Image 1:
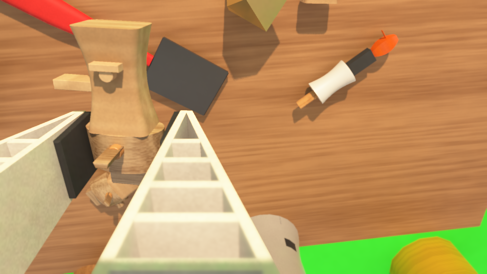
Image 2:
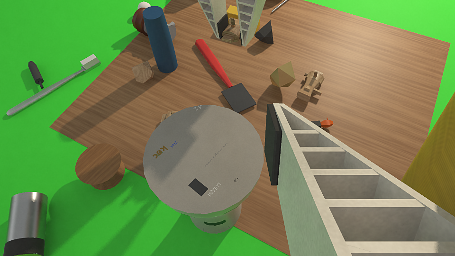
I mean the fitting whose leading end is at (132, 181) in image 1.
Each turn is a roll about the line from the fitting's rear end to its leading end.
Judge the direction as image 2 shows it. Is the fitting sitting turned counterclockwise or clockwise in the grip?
Counterclockwise
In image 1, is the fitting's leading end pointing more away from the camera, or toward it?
Away
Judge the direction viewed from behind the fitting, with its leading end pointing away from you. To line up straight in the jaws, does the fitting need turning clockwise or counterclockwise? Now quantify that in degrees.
5° counterclockwise
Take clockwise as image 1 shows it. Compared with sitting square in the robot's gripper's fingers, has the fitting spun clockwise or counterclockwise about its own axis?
Clockwise
